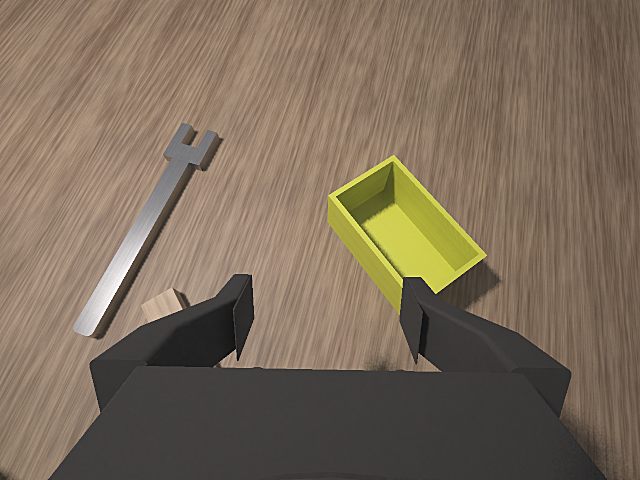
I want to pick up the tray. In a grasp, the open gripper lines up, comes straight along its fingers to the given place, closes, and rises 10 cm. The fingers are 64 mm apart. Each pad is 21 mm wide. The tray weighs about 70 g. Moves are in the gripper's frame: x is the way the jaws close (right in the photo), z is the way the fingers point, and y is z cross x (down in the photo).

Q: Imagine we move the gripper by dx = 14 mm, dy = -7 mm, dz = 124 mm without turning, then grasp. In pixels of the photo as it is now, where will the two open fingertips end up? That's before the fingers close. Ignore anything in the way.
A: [303, 212] and [387, 213]

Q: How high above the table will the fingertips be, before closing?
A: 40 mm

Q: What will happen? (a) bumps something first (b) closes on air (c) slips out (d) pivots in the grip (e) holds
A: e
